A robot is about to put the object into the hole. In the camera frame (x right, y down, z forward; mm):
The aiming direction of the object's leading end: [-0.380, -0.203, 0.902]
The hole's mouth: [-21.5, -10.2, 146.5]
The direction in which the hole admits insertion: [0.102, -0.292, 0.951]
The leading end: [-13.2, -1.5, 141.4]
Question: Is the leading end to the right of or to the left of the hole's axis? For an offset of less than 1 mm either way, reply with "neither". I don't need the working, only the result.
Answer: Right
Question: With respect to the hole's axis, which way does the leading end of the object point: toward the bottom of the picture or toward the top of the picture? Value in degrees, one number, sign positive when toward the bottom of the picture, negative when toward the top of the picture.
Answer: 4
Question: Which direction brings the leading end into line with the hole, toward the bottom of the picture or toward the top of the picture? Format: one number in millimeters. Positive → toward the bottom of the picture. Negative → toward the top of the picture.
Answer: -6.8
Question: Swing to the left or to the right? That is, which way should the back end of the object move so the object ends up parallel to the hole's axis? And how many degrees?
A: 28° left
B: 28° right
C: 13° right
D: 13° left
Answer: A
